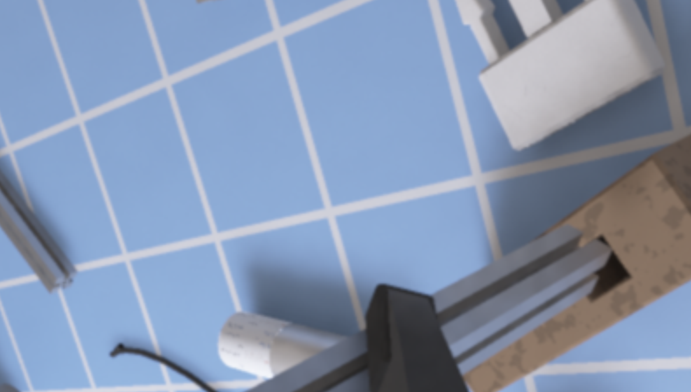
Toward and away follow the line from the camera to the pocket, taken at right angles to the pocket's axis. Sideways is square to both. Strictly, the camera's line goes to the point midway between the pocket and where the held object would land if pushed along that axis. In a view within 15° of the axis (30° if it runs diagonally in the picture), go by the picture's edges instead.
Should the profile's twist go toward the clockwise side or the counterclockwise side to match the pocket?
clockwise
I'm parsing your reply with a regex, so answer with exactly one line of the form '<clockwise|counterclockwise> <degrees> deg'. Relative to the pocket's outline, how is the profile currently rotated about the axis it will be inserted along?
counterclockwise 28 deg
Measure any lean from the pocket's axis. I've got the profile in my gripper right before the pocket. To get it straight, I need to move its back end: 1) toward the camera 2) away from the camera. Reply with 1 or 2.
2
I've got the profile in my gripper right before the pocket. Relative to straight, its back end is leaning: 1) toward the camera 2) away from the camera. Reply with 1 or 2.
1
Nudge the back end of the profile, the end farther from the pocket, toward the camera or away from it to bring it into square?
Away from it
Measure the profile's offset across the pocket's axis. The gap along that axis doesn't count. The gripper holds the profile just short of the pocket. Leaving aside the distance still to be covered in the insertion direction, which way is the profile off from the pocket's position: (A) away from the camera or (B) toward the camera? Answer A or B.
B
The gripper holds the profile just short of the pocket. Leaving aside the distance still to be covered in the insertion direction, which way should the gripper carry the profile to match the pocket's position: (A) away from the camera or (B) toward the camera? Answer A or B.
A
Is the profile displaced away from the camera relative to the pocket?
No
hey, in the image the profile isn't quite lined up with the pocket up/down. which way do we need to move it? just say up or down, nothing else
down
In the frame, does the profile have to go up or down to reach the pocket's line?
It has to go down in the frame.
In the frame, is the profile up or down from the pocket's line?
It's up from the line in the frame.
